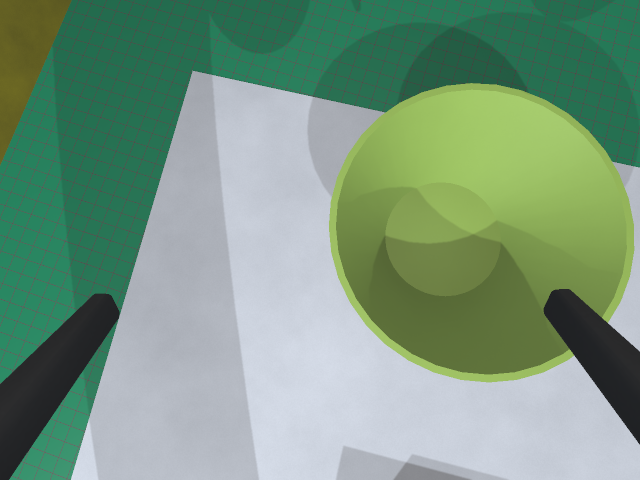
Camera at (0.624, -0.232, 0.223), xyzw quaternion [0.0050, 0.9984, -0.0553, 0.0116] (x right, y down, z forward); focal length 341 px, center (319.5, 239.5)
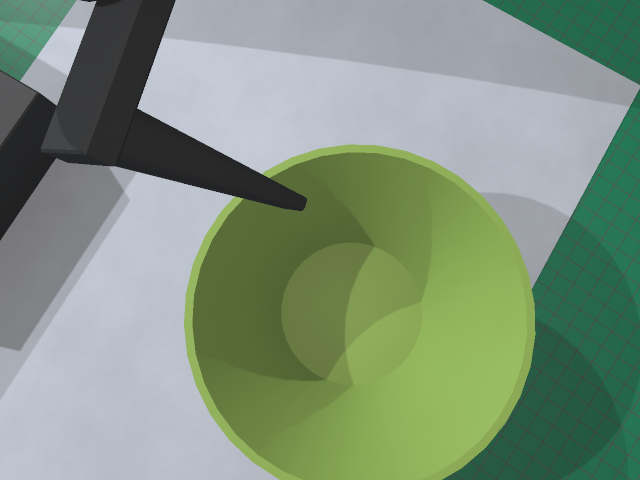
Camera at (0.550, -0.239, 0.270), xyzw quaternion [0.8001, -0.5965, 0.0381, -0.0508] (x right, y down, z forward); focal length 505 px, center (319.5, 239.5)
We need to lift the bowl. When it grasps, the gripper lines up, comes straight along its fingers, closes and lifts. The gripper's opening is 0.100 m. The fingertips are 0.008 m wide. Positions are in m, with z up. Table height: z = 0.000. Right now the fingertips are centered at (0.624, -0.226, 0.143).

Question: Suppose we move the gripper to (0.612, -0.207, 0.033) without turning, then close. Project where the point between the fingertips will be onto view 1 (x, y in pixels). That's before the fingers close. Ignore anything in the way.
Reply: (351, 322)

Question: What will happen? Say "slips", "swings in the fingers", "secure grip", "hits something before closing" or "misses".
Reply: hits something before closing

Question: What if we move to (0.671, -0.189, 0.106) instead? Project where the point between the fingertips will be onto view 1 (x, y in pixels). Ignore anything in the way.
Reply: (189, 409)

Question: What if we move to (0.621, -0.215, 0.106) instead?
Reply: (339, 326)

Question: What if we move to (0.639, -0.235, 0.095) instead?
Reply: (290, 269)

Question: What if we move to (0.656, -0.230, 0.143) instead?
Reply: (194, 285)
